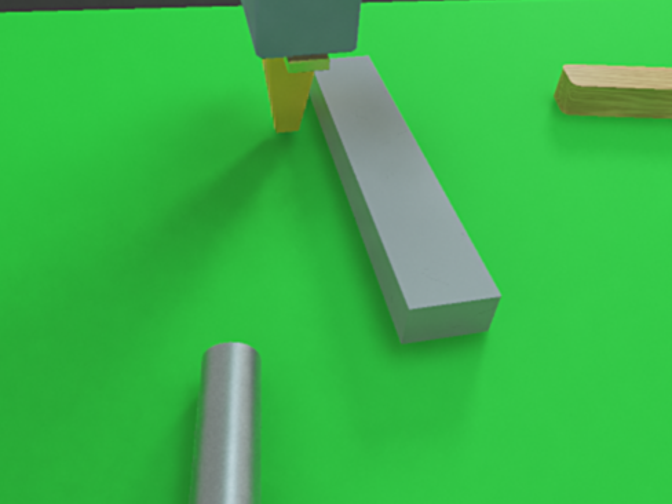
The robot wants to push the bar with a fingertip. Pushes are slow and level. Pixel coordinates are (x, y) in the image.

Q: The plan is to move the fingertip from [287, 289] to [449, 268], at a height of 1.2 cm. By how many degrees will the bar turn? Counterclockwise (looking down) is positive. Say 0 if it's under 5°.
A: 18
